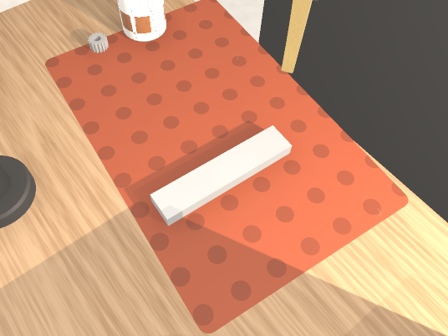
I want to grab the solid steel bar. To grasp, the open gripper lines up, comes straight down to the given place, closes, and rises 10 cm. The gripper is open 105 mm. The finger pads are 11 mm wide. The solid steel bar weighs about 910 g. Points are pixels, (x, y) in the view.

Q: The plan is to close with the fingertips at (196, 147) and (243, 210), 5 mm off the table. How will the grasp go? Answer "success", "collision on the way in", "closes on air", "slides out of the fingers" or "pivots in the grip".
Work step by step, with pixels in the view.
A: Way in: clear.
The fingers overlap it by 12 mm from their tips.
Width at the pads: 37 mm
Once gripped, the pads press on it head-on.
Weight: about 910 g
Center of mass: (223, 172), 7 mm horizontally from the middle of where it's gripped
The pads can hold that.
Answer: success
